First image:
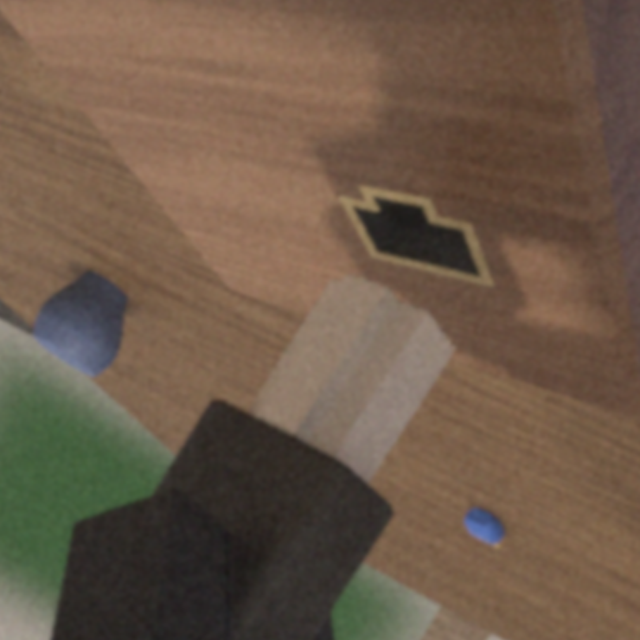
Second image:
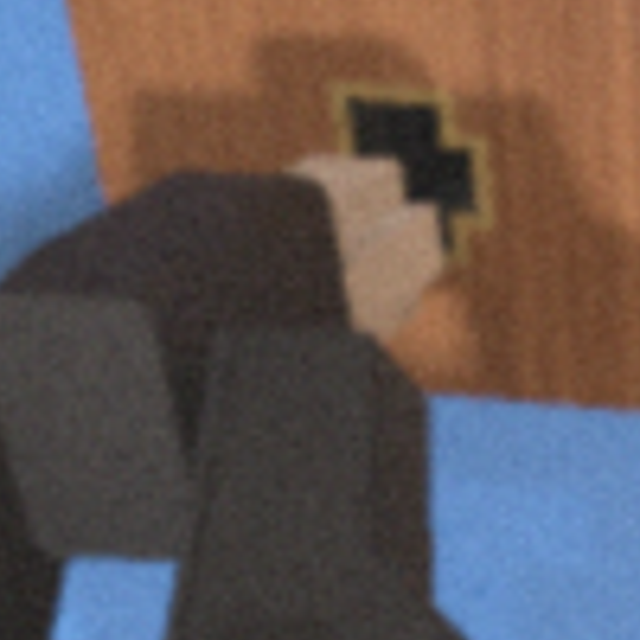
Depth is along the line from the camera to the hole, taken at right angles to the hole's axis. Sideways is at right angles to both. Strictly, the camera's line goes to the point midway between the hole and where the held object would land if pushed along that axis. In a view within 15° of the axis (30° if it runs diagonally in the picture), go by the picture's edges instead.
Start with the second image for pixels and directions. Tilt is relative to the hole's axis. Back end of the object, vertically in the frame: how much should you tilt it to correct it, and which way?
5°, down
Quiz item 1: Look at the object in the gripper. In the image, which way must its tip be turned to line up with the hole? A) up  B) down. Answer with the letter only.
A
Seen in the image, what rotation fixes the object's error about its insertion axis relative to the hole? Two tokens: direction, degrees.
clockwise 4
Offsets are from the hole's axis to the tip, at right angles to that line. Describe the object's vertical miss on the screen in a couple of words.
Too far down
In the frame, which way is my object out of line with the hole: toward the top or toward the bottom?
bottom
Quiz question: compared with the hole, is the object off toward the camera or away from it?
Away from it
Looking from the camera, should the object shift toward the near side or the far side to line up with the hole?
Near side
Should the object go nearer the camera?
Yes
